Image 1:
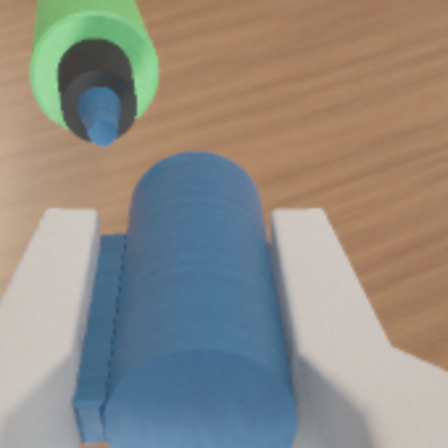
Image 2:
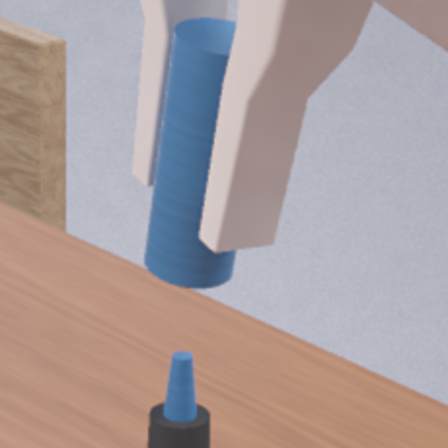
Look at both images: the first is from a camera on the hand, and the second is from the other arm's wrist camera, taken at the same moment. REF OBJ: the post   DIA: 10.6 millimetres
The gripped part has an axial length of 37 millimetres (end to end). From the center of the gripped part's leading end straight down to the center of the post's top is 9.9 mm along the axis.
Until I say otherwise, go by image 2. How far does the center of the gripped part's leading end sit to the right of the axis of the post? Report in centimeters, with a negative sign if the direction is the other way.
0.04
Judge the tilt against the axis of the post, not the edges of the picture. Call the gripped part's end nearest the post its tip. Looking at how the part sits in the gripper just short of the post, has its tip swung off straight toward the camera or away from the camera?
Its tip has swung 5° away from the camera.
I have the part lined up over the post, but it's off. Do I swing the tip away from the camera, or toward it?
Toward the camera.
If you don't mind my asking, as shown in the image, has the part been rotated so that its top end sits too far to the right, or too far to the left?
Its top end sits 6° too far to the right.
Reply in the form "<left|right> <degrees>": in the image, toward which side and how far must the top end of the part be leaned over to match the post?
left 6
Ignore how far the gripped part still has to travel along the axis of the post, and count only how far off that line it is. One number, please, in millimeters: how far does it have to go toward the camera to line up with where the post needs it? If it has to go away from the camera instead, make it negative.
+10.8 mm
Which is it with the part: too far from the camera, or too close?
Too far from the camera, 10.8 mm.
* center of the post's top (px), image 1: (103, 133)
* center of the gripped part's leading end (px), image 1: (195, 210)
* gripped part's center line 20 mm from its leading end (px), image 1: (198, 308)
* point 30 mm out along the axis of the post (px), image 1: (120, 248)
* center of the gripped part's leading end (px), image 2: (188, 267)
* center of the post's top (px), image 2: (182, 355)
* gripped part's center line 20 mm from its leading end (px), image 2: (206, 147)
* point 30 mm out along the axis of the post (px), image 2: (190, 164)
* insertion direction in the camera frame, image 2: [-0.06, 0.84, 0.54]
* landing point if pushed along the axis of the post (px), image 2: (185, 326)
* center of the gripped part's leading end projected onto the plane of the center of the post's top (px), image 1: (183, 176)
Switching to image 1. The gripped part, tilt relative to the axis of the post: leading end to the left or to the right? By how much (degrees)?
8° right
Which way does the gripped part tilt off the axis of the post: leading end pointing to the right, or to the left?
right
